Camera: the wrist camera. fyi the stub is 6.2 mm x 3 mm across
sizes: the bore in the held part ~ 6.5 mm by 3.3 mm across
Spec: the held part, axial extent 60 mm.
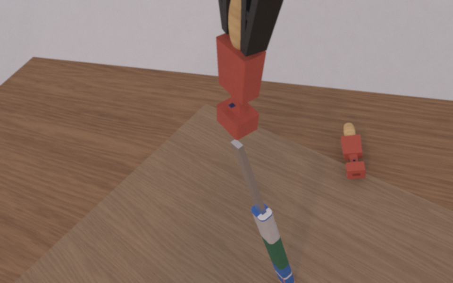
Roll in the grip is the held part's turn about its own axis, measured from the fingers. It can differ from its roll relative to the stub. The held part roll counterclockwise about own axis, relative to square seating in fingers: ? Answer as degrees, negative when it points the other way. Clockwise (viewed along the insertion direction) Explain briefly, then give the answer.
Across its leading end, its midline runs from [225, 130] to [247, 118]
Square in the fingers, that would run from [224, 128] to [248, 120]
So it's rolled about 9° counterclockwise
So: 9

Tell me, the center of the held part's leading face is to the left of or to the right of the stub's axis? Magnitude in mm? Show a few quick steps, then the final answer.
Leading end at [236, 124], stub at [236, 143]
Gap along the axis ≈ 12.4 mm
Pushed straight on, it lands at [243, 143]
Its miss has a component of 6.4 px right
Scale that way ≈ 2.16 px/mm
Offset = 6.4 / 2.16 = 3.0 mm
So: 3.0 mm right

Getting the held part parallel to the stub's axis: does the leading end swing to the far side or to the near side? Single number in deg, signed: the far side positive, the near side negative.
-7

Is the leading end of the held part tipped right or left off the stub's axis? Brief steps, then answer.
Leading end at [236, 124]
30 mm back along its center line: [239, 70]
If it were straight, that would be at [218, 70]
The difference has a component of 19.8 px right
At about 2.64 px/mm, that's 19.8 / 2.64 = 7.5 mm
Its tail end leans asin(7.5 / 30) = 14° that way, so its leading end points left
So: left

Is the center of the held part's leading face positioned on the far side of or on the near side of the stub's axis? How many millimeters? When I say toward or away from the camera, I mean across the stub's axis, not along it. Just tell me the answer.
1.0 mm to the near side

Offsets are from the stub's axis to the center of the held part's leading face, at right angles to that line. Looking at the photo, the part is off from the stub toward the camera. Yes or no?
Yes

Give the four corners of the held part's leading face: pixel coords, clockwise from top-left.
[215, 119], [237, 108], [258, 129], [236, 141]
